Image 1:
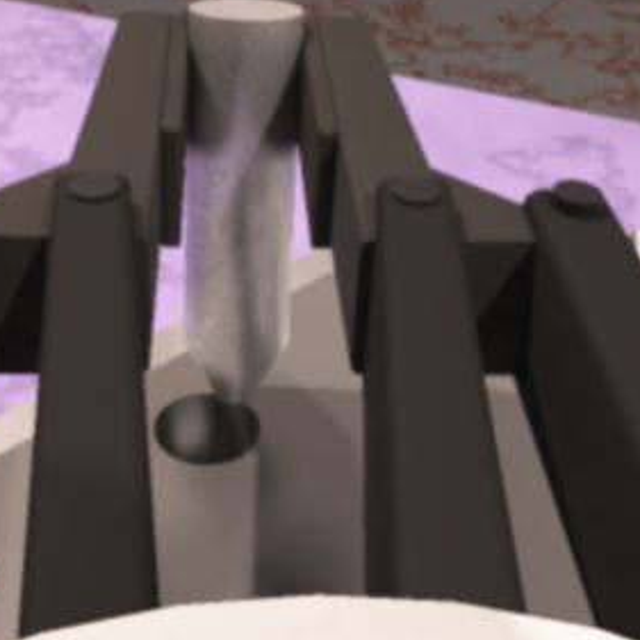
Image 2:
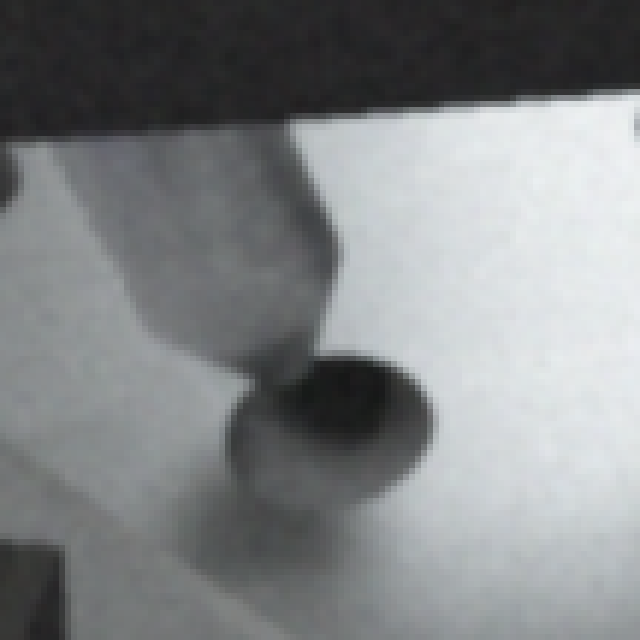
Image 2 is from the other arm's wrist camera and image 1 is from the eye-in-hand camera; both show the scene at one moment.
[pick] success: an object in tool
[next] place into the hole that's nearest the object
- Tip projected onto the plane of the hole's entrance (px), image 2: (289, 396)
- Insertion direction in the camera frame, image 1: [-0.05, 0.90, 0.44]
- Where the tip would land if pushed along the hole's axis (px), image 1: (233, 414)
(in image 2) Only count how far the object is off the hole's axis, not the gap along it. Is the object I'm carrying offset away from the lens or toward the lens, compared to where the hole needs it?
It's offset away from the lens.
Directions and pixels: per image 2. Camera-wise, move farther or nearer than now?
Nearer
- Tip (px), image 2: (281, 360)
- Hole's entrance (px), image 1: (207, 427)
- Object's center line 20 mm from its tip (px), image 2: (177, 150)
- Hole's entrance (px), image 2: (329, 430)
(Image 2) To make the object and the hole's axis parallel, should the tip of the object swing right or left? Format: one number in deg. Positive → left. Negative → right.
+10
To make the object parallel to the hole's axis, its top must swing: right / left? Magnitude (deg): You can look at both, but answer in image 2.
Right, 10 deg
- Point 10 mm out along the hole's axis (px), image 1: (208, 368)
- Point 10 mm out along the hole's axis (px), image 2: (306, 327)
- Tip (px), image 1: (234, 394)
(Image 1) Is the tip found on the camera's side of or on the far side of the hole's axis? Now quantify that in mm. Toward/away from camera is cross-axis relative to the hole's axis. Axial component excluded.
Far side, 2.7 mm
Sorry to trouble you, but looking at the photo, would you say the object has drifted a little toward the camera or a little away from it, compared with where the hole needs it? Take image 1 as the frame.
away
